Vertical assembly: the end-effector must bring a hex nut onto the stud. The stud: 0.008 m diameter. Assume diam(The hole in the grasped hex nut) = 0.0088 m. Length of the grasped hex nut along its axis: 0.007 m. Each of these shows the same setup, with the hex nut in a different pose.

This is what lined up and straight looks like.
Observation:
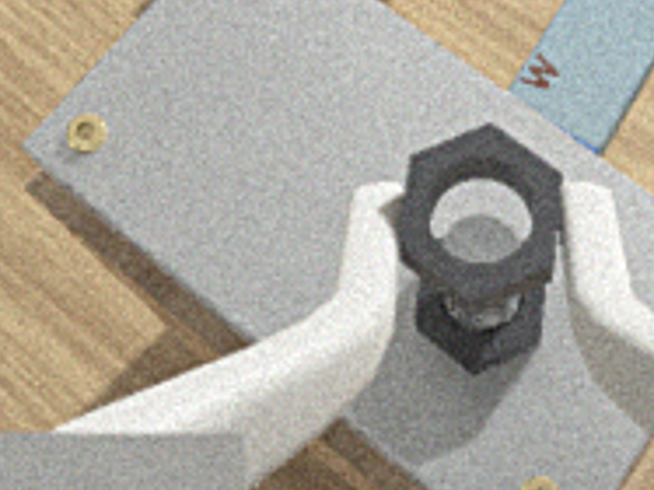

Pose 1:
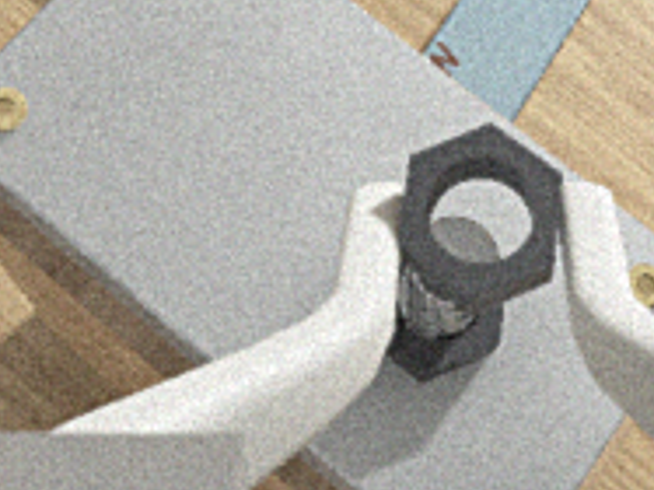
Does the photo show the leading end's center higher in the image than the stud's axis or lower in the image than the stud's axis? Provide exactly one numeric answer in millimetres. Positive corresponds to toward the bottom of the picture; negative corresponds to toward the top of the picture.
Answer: -2
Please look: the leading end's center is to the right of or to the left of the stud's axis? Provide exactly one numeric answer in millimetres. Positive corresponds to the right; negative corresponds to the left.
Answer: +2
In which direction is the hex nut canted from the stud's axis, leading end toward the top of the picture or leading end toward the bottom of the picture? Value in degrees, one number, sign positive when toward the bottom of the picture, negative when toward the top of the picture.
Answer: +1
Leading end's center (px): (481, 229)

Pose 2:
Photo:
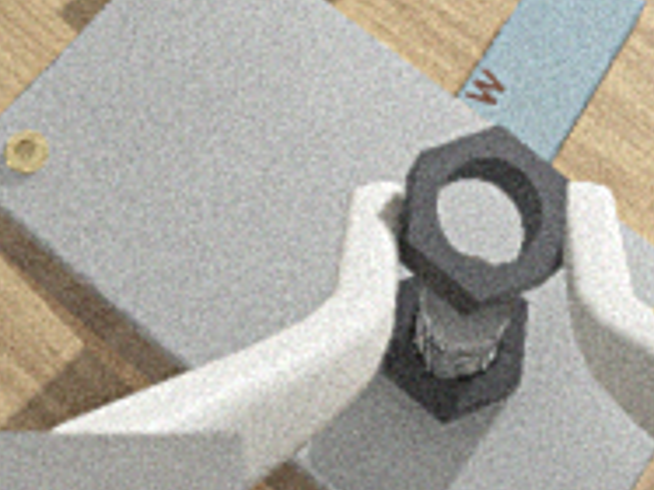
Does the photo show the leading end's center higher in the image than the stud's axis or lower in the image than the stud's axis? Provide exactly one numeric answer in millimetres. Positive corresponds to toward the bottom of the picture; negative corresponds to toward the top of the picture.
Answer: -6
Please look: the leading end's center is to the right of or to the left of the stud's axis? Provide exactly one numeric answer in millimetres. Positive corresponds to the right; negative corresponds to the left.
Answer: 0
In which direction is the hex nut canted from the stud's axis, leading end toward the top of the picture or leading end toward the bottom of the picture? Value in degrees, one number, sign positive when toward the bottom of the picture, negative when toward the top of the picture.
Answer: 0
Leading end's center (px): (472, 230)

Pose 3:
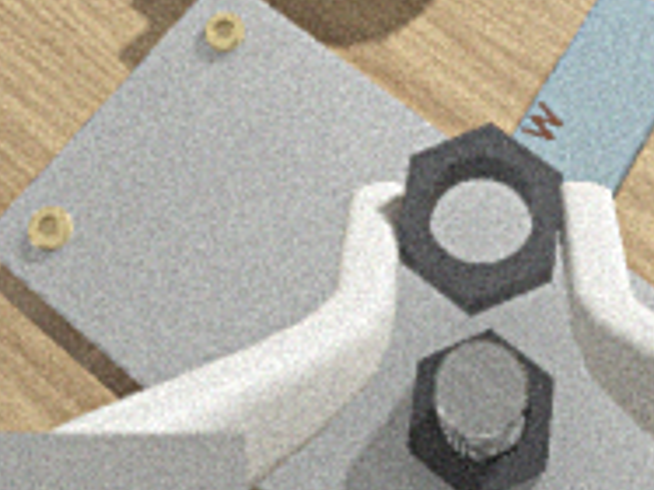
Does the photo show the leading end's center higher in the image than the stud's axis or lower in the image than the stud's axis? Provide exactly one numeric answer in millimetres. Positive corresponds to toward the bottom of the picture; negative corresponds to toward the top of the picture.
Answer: -13
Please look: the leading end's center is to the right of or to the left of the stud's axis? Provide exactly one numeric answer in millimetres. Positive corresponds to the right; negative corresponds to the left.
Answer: 0
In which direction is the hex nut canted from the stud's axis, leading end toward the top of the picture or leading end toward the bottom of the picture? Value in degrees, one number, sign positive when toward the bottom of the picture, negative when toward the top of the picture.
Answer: 0
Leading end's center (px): (481, 229)

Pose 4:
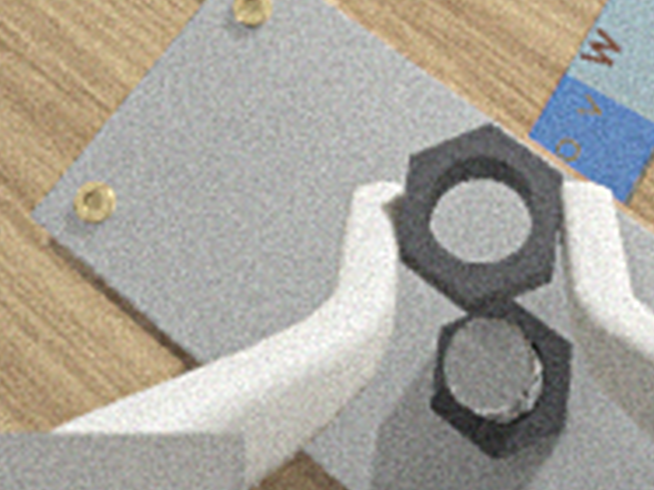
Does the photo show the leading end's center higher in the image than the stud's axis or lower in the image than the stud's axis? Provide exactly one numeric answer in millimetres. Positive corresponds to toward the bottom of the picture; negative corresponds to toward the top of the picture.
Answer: -11
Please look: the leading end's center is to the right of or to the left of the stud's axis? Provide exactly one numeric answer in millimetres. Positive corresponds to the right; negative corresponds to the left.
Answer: 0
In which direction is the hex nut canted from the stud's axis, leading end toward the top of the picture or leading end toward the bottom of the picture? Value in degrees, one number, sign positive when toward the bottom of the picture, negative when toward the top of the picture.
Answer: +5
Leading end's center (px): (481, 229)

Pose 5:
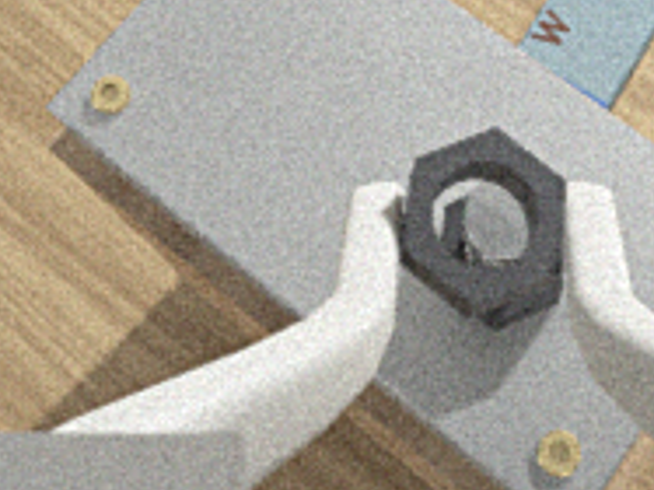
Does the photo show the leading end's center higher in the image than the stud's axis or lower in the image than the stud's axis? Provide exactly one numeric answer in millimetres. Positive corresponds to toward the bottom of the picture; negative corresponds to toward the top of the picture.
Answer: +3
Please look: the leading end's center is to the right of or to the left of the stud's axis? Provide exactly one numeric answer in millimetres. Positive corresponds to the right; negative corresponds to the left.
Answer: -3
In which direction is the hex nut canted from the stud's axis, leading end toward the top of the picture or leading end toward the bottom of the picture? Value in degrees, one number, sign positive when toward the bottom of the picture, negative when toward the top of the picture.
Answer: 0
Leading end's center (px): (477, 231)

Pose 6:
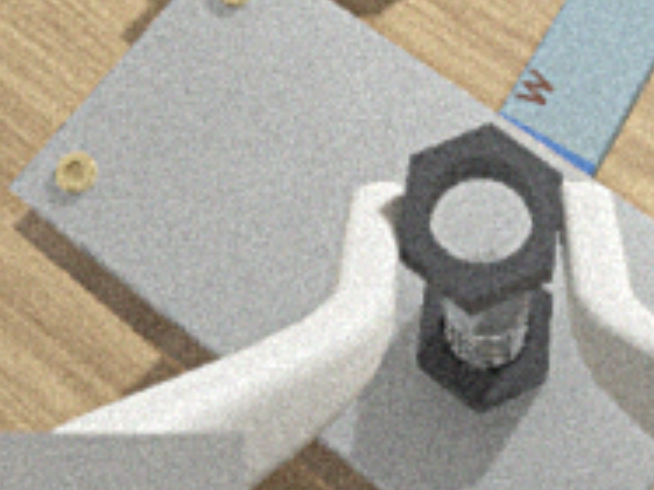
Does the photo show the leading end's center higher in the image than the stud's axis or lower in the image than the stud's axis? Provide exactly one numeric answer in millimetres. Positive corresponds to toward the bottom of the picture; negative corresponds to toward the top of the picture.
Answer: -4
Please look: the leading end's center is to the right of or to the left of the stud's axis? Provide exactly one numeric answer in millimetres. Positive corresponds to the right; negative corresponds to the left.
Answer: 0
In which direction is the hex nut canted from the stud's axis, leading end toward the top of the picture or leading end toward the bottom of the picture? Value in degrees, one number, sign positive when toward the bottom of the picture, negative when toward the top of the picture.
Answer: 0
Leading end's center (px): (481, 229)

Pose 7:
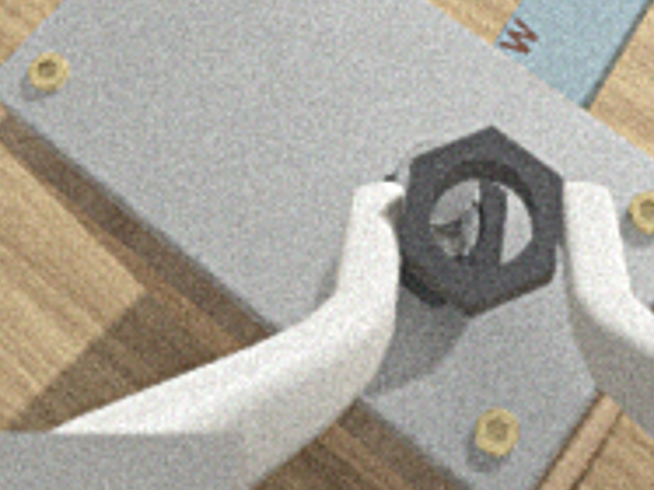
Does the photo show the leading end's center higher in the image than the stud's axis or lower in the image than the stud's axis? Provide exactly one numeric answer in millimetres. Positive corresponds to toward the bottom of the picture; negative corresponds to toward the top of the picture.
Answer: +6
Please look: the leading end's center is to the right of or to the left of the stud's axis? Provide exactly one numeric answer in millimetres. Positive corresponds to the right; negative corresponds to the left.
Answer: +4
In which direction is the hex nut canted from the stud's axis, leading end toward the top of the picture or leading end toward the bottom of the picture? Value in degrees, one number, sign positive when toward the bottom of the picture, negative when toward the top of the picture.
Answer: -2
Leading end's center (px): (480, 230)
